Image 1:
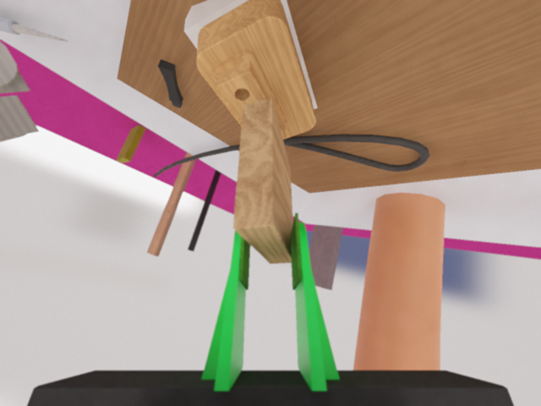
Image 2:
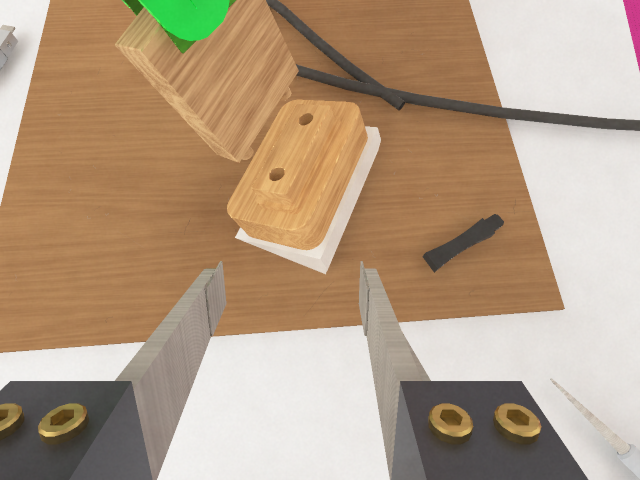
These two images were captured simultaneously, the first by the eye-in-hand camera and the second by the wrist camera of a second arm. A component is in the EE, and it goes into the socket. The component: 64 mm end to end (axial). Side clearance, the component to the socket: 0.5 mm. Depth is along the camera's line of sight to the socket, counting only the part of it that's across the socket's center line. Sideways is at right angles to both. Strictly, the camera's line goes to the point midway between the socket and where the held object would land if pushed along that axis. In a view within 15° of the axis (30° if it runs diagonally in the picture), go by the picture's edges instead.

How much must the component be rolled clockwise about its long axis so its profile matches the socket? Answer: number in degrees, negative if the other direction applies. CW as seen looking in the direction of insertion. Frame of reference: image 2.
-9.3
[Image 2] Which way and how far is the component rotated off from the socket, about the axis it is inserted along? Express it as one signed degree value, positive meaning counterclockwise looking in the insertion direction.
-9.3°
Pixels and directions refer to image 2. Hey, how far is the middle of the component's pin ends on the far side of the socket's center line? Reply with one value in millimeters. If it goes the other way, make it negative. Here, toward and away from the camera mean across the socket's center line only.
6
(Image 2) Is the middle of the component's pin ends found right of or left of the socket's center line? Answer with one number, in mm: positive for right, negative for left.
-5
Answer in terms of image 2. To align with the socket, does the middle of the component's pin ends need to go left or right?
right
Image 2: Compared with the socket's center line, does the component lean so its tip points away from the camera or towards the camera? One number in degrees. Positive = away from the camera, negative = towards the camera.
6.4
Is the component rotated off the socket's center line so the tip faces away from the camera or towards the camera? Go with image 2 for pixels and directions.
away
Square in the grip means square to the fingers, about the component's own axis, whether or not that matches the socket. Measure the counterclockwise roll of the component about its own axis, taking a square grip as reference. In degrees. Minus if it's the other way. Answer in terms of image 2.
13.4
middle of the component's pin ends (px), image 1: (270, 129)
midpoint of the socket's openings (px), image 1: (256, 116)
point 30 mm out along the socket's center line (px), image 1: (260, 162)
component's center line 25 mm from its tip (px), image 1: (270, 168)
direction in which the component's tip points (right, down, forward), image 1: [0.00, -0.88, 0.47]
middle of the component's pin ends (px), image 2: (266, 124)
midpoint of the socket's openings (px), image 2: (291, 145)
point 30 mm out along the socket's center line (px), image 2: (262, 93)
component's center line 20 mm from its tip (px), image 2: (244, 92)
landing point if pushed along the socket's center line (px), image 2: (278, 143)
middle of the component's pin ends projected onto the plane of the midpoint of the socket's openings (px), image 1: (268, 112)
